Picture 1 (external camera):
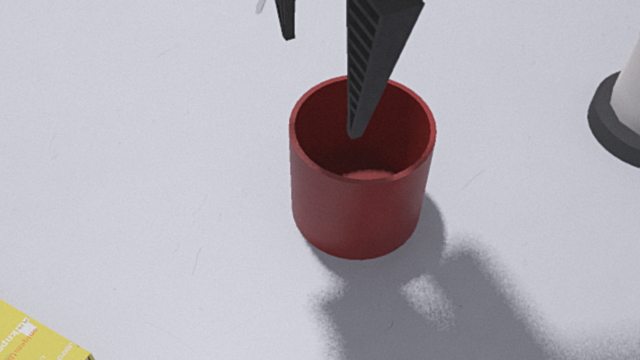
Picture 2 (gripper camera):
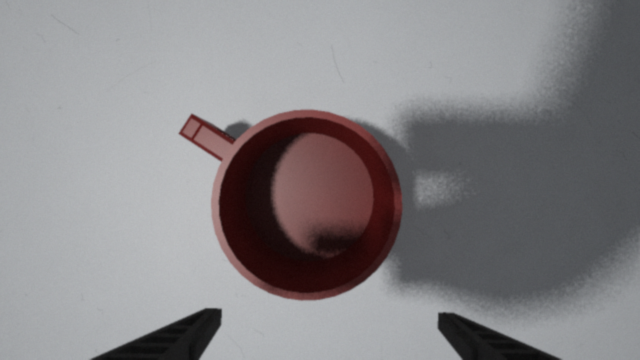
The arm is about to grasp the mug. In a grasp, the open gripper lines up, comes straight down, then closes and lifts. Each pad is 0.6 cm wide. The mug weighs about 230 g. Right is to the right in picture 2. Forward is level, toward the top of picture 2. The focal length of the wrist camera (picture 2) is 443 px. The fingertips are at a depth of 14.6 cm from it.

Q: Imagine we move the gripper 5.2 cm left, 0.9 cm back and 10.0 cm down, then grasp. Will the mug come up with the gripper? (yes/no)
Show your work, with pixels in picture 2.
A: Open fingertips: (166, 276) and (294, 278)
Their height above the table: 3.8 cm
Way in: a finger hits the mug at (293, 298).
Answer: no

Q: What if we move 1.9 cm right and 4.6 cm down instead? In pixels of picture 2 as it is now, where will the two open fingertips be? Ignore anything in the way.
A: (289, 282) and (452, 285)

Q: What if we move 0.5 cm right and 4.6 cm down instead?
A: (256, 283) and (420, 286)
